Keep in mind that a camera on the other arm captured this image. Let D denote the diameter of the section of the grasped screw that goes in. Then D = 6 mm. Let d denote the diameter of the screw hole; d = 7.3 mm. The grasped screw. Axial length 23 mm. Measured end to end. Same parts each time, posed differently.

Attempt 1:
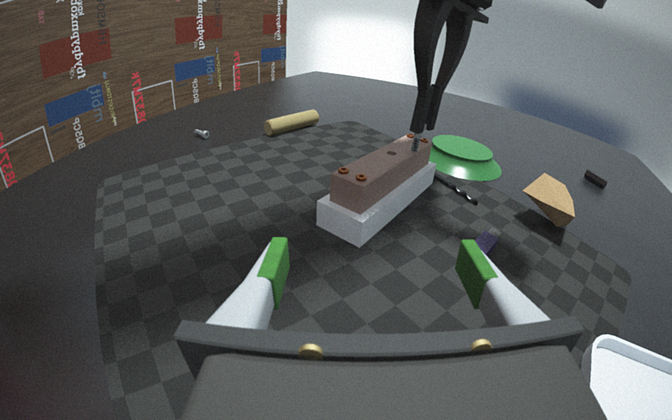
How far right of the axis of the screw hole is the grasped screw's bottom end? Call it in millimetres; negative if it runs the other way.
16
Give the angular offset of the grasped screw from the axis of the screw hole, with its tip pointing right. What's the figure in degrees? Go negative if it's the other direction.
-4
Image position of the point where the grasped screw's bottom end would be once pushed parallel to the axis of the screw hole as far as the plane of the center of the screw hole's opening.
(413, 151)

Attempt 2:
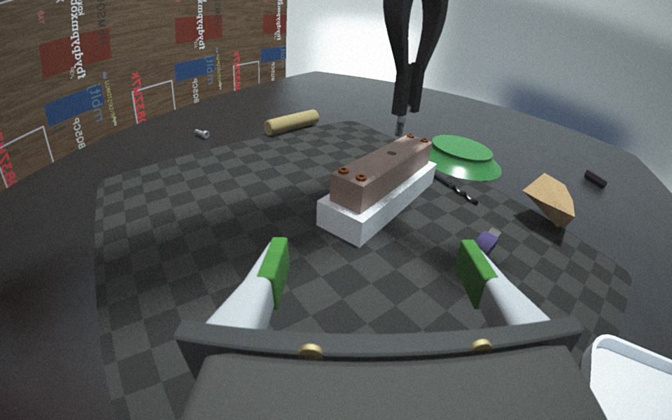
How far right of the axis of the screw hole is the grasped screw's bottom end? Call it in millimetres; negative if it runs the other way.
3
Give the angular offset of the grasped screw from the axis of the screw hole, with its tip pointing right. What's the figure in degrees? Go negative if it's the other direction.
-3
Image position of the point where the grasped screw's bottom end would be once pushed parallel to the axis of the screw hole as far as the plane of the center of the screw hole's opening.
(395, 154)

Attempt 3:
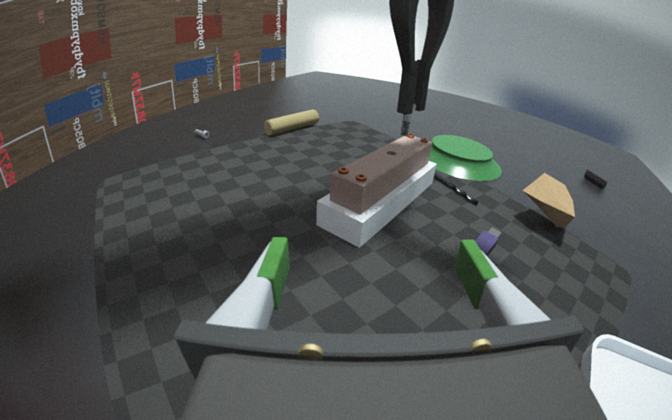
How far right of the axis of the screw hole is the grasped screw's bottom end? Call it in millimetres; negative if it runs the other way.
7
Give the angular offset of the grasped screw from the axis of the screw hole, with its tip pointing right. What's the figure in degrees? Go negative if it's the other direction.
-2
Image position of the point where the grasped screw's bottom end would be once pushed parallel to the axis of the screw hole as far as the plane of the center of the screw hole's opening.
(400, 158)
